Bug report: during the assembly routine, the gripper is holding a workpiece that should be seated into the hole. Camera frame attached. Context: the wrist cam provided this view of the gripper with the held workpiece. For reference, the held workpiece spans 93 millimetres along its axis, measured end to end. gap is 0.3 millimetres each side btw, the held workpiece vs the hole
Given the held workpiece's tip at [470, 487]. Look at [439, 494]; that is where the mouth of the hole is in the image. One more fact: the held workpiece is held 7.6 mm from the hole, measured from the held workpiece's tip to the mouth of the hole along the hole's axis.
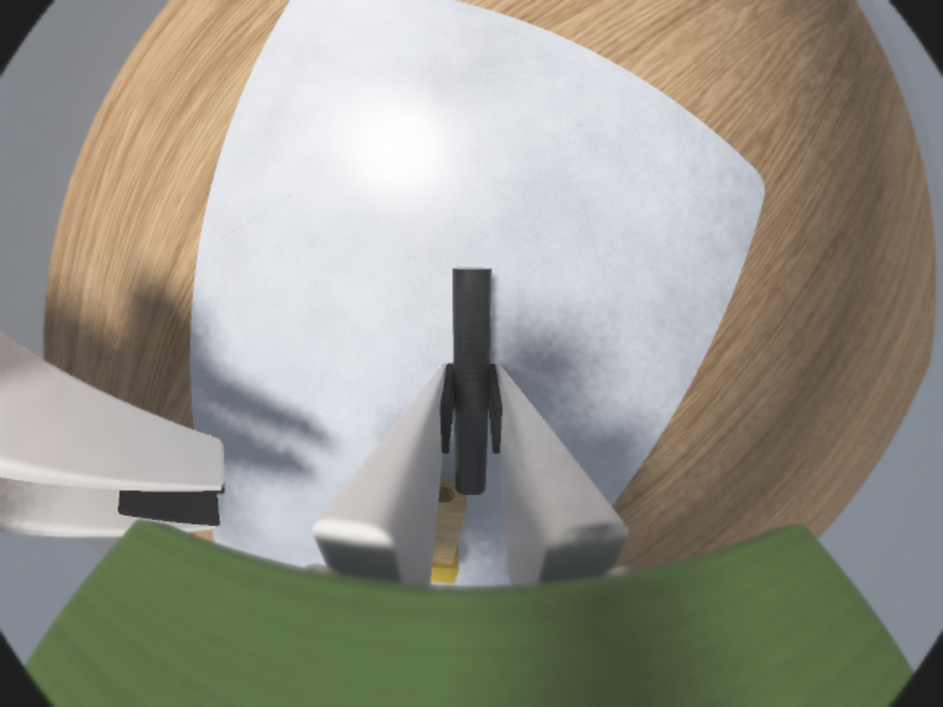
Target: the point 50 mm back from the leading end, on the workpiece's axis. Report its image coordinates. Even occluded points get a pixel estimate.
[471, 386]

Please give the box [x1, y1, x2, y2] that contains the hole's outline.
[424, 485, 454, 502]

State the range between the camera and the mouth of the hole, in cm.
16.0 cm

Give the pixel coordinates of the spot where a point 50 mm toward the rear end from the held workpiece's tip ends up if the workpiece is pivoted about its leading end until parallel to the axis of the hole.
[493, 389]

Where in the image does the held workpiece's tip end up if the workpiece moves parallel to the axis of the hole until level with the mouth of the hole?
[467, 499]

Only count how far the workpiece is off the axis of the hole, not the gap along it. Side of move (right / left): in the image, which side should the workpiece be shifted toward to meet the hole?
Left

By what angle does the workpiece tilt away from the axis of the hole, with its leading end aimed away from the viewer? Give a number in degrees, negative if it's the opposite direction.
-1

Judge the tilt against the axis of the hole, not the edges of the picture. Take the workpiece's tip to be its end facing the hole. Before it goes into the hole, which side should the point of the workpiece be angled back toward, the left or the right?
It should be angled back toward the left.
